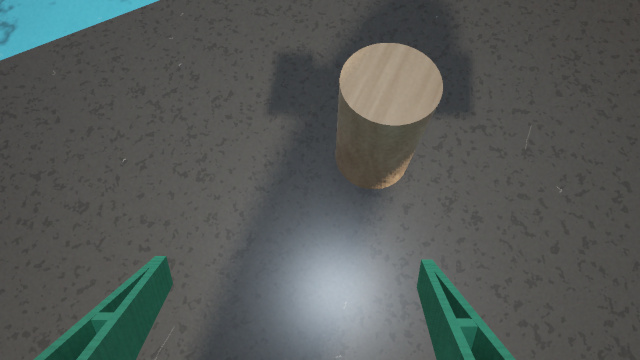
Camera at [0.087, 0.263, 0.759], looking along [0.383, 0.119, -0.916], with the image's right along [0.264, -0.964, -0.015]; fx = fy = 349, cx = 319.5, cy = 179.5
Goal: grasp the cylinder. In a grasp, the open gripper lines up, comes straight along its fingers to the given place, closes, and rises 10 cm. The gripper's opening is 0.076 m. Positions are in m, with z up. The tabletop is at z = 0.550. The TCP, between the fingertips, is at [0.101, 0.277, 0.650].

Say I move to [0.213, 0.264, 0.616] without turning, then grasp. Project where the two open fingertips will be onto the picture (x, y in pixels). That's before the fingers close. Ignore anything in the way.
[313, 73] and [461, 74]

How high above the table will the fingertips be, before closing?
0.066 m

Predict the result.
It's held firmly, and lifts cleanly.
